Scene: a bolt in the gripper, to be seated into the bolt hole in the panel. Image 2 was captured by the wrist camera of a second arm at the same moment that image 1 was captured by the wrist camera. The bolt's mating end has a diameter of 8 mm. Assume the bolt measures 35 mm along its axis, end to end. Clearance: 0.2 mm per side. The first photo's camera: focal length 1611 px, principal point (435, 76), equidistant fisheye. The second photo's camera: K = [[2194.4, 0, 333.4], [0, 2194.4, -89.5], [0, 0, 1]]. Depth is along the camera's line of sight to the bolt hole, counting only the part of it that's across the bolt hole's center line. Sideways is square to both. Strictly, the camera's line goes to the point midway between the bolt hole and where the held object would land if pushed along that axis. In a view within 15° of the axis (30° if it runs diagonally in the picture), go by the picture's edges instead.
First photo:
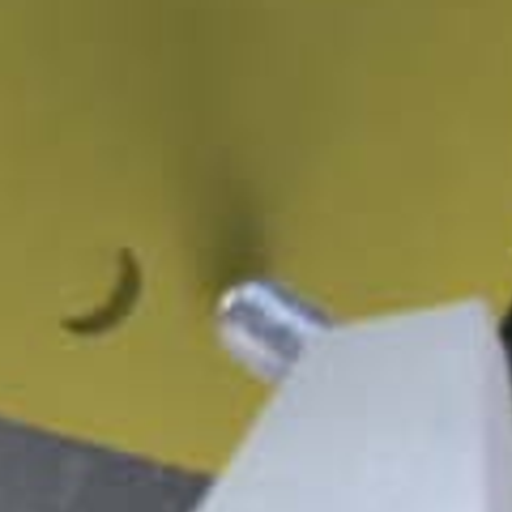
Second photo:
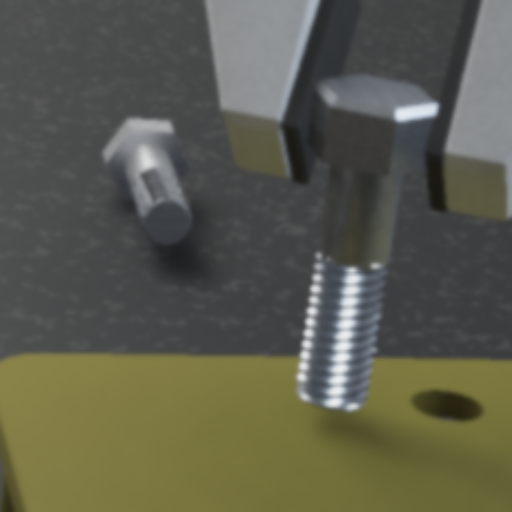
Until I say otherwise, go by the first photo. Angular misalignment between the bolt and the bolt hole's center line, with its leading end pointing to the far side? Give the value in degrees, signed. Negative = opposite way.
1

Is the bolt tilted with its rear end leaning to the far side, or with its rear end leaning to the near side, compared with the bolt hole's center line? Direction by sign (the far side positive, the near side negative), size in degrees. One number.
-1

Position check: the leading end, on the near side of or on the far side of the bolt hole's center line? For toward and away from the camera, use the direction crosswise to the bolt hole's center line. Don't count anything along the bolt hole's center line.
far side

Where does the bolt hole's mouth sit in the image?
(98, 290)

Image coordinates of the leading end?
(250, 315)

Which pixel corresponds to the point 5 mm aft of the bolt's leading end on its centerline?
(282, 337)

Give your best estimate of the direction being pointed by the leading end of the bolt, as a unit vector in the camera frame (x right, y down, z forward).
[-0.65, -0.29, 0.70]

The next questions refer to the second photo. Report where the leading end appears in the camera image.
(331, 396)

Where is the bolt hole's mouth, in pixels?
(447, 405)

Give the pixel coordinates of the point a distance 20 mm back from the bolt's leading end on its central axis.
(358, 224)

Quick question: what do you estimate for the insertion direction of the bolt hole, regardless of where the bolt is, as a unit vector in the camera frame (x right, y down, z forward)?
[-0.13, 0.97, 0.18]

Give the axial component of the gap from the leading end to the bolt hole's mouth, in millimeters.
2.3

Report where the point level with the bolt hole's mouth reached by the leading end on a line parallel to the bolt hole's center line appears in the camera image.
(328, 416)

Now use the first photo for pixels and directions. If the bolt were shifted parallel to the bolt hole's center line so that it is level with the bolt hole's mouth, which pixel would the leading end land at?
(235, 304)
